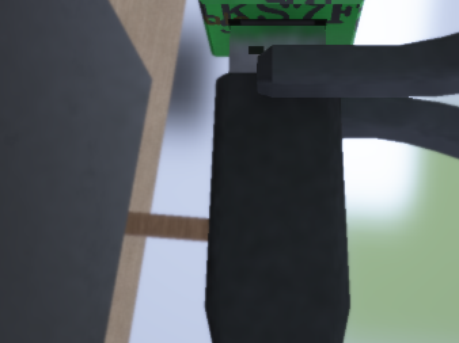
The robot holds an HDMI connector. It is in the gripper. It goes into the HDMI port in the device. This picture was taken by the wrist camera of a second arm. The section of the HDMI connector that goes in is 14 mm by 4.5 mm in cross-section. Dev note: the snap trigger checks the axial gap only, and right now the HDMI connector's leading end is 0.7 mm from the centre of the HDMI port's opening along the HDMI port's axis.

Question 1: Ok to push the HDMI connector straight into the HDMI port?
Yes. It's lined up and straight, so guide it straight in.
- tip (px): [277, 32]
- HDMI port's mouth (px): [277, 27]
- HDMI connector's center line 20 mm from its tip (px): [277, 159]
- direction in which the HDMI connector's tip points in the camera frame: [0.00, -0.92, 0.38]
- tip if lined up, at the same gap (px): [277, 32]
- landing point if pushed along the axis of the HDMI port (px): [277, 28]
